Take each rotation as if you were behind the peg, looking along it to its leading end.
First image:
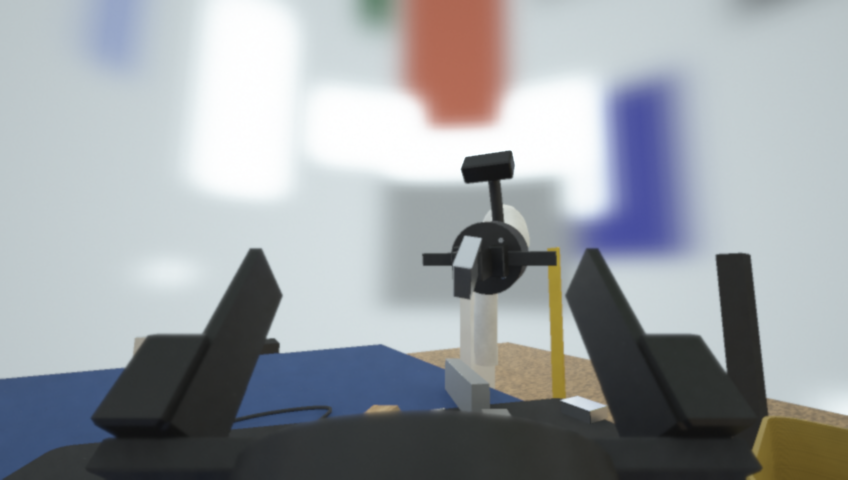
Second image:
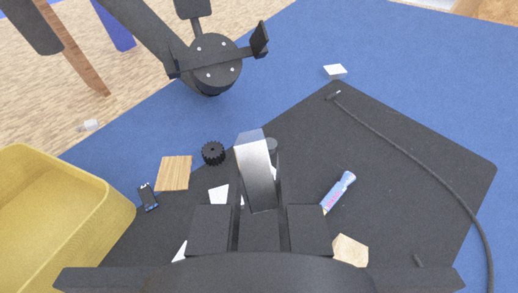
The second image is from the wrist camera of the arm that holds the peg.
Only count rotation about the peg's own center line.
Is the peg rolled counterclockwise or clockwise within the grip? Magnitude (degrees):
13 degrees counterclockwise
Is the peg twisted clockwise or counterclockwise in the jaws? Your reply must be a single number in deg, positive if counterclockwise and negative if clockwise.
13
